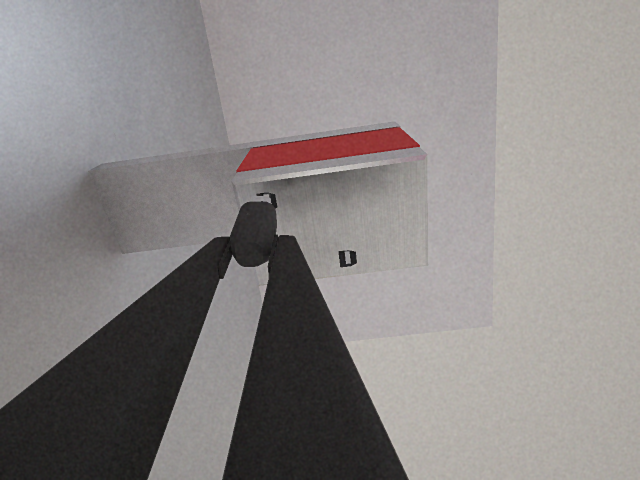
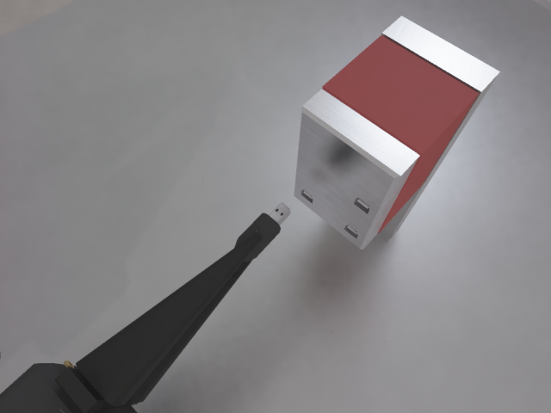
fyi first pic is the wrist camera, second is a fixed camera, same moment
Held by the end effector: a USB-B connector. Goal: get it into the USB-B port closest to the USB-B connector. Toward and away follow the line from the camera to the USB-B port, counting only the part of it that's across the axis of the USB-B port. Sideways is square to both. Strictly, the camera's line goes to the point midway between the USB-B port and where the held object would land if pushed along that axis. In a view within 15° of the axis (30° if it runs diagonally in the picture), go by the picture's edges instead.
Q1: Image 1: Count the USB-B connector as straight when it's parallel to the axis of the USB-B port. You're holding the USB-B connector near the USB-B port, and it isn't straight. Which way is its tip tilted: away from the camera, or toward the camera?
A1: toward
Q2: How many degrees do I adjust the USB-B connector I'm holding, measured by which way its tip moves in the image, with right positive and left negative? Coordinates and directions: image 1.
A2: 2°
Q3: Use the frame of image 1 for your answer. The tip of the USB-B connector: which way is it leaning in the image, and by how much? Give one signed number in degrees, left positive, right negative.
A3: 2°
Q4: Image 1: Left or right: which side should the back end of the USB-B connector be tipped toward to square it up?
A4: Left
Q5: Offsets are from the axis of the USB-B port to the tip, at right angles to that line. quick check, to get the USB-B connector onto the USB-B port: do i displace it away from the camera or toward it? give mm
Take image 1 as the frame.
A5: away from the camera, 3.6 mm
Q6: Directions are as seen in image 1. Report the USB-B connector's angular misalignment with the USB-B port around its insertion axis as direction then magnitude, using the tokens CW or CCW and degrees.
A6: CW 7
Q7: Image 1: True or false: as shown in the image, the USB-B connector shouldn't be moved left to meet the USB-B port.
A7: True
